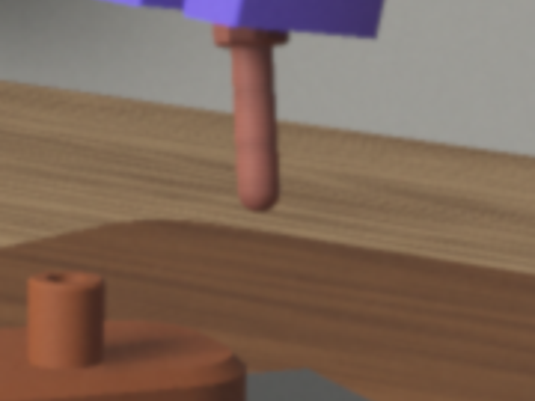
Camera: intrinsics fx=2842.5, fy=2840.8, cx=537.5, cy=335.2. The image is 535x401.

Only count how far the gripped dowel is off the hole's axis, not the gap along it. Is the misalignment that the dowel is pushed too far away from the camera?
No
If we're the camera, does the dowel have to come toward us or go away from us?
away from us
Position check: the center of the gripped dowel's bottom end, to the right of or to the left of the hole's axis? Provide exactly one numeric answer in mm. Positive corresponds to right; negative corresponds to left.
20
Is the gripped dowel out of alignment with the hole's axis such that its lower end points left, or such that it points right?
Right
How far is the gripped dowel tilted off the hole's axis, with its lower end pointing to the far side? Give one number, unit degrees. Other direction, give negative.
-10
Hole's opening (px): (66, 278)
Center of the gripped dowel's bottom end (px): (260, 212)
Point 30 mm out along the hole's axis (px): (70, 6)
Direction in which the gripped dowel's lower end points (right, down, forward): [0.05, 1.00, 0.05]
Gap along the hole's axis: 11 mm
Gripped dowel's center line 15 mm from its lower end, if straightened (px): (264, 69)
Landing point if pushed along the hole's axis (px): (257, 316)
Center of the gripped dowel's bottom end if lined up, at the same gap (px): (68, 178)
